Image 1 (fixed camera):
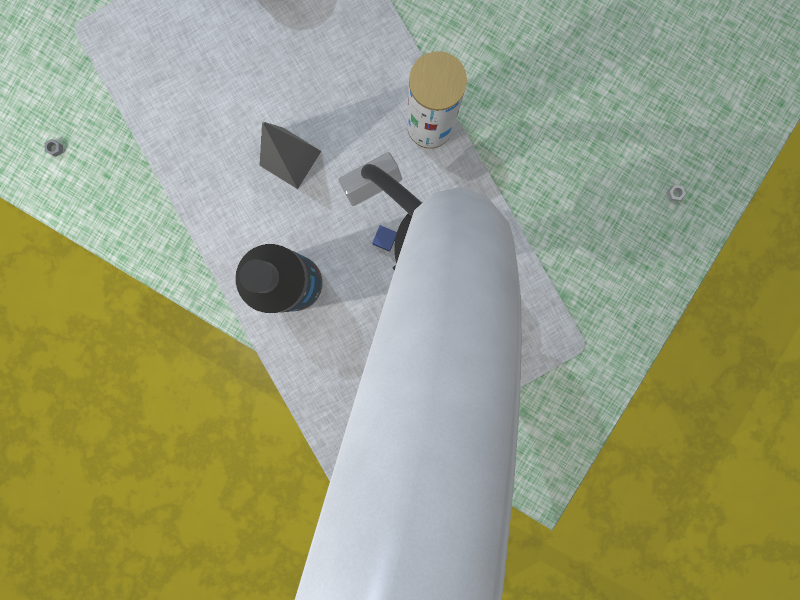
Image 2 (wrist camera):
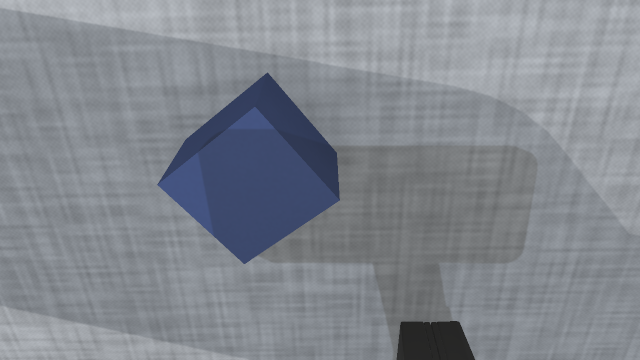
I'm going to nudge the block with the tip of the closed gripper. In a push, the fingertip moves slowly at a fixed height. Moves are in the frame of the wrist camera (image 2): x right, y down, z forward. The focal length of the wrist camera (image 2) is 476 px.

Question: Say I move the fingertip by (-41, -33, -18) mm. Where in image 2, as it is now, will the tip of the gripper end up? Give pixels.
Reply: (227, 207)

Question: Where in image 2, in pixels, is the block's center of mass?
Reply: (256, 167)

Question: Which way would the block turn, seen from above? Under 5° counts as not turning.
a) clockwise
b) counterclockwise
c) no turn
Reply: a
